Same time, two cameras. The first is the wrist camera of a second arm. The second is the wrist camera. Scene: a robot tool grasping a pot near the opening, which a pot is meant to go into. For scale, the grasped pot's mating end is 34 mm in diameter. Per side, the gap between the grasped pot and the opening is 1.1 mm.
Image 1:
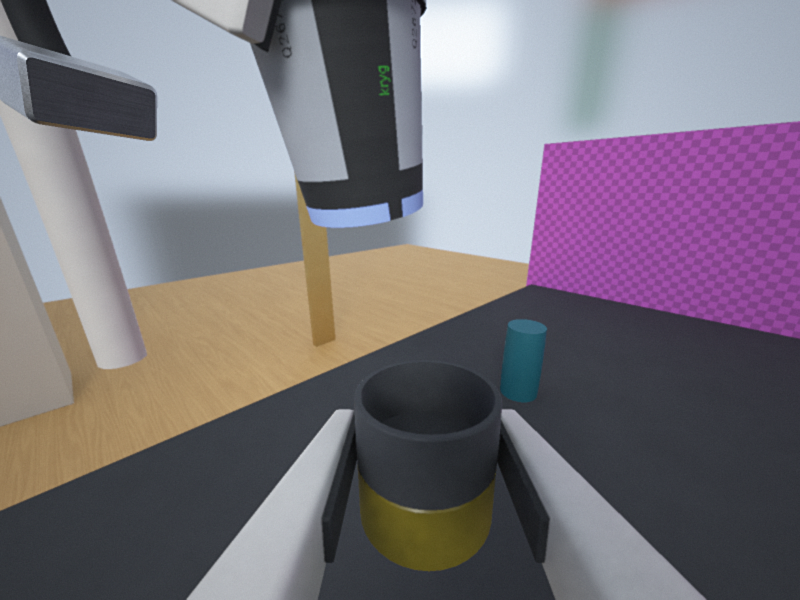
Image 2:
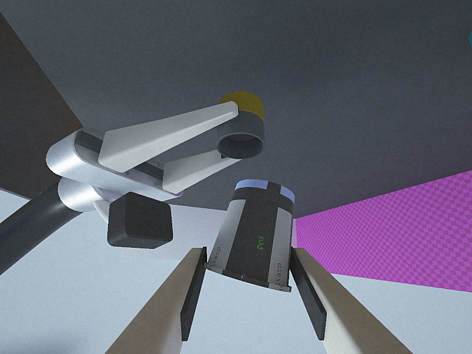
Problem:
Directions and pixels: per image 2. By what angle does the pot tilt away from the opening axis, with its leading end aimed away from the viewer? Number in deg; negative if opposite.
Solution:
+1
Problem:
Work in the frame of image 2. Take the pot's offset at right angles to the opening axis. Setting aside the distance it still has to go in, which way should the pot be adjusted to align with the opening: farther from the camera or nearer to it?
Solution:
Farther
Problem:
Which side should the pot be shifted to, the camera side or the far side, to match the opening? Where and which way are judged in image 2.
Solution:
The far side, 26.0 mm.
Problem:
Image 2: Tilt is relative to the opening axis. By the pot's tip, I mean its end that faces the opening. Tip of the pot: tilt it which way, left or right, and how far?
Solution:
14° to the left
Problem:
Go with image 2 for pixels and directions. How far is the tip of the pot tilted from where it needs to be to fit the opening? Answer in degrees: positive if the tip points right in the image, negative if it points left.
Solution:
+14°
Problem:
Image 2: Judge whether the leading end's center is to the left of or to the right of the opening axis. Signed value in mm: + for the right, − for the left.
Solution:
+15.5
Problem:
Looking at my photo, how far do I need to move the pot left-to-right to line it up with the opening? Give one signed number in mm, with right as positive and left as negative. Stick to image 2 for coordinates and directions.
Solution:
-15.5 mm
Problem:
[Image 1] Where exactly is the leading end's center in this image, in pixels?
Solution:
(367, 210)
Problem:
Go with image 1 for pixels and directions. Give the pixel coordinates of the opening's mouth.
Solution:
(427, 391)
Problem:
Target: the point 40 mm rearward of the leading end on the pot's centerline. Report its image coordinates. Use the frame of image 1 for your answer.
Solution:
(339, 45)
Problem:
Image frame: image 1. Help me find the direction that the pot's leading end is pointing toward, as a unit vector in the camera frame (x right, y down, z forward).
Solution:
[0.12, 0.86, 0.49]
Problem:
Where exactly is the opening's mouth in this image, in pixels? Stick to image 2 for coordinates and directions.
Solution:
(240, 147)
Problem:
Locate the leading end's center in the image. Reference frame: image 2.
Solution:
(264, 192)
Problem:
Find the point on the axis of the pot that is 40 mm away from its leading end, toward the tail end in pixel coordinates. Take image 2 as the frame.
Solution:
(248, 264)
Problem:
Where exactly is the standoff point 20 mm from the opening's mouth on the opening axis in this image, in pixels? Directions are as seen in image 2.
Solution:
(240, 170)
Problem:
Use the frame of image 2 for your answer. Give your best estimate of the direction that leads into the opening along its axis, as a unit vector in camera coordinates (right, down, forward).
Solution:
[0.00, -0.92, 0.38]
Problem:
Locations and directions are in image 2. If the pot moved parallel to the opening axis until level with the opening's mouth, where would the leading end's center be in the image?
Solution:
(261, 126)
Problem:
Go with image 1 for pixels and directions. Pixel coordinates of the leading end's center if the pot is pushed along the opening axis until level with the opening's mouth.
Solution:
(372, 353)
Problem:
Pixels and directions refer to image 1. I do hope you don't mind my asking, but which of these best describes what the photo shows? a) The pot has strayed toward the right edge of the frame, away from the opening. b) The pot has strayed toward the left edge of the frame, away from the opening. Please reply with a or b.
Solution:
b
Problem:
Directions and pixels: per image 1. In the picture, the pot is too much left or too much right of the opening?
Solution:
Too much left
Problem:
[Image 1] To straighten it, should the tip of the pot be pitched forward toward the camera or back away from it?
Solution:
The tip should be pitched forward toward the camera.
